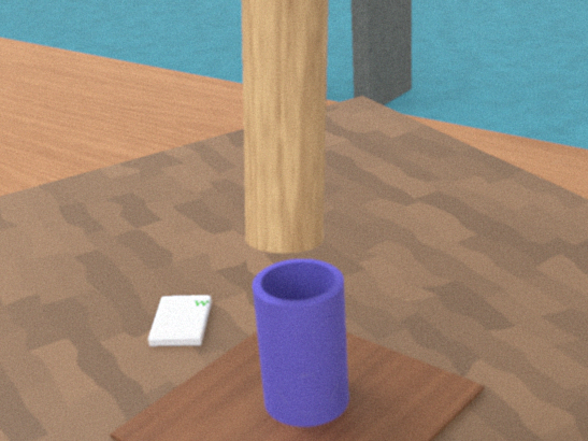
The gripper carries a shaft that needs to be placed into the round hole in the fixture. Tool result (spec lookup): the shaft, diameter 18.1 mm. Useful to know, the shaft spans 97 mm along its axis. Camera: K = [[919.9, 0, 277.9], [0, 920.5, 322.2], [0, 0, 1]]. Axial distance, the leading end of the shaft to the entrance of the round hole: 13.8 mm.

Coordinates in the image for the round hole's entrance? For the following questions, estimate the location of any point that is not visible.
(297, 280)
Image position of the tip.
(284, 238)
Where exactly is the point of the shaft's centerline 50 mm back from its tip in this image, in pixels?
(284, 14)
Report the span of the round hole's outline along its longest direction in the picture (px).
75 px
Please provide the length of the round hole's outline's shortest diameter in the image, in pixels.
38 px
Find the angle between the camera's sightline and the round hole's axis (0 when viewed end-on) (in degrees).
59.6 degrees
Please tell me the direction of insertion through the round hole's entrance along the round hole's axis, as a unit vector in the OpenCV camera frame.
[0.07, 0.84, 0.54]
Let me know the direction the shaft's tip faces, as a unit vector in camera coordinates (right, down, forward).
[0.00, 0.90, 0.44]
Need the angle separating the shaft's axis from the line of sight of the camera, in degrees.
69.4 degrees
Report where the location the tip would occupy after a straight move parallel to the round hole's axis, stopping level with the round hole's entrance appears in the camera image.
(288, 289)
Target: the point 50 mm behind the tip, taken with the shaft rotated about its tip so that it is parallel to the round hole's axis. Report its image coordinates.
(267, 21)
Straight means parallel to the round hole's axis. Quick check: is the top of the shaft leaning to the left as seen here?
No.
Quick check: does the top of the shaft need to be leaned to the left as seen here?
Yes.
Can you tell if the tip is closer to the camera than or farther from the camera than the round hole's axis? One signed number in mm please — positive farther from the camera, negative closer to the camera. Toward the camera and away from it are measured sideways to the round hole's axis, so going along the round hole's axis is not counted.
-3.9
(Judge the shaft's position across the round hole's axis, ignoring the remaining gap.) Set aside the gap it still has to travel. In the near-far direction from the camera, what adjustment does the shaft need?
Move it farther from the camera.
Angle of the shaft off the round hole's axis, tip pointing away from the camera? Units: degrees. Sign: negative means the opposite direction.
-7.1
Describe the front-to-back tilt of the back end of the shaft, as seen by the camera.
Leaning away from the camera
